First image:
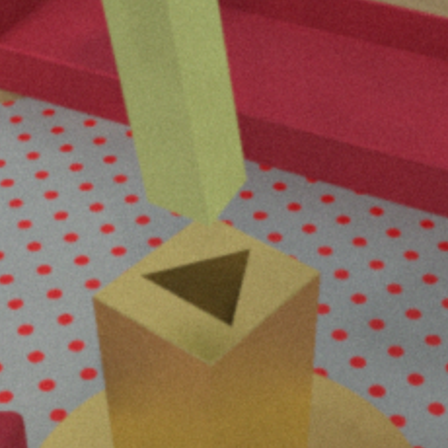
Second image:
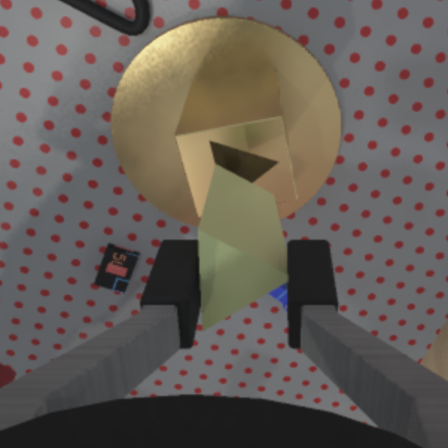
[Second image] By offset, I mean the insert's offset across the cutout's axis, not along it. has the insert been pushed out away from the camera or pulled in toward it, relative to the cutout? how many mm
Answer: pulled in toward the camera, 1 mm
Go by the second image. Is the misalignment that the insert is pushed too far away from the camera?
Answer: No
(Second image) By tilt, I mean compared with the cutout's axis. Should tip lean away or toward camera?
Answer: toward
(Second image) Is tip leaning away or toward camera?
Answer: away
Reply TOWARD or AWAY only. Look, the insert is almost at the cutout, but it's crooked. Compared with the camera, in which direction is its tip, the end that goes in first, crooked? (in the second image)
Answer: AWAY
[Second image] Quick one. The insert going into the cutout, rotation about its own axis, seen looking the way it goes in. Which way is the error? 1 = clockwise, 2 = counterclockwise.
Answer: 1
